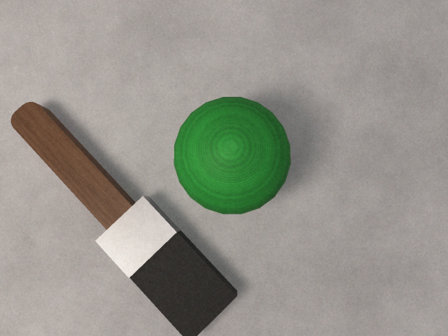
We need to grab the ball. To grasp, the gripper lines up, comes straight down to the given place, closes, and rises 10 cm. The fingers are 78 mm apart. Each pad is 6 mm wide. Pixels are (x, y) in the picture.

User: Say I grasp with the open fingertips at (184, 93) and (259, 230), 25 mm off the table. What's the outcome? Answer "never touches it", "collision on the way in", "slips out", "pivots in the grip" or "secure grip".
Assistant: secure grip
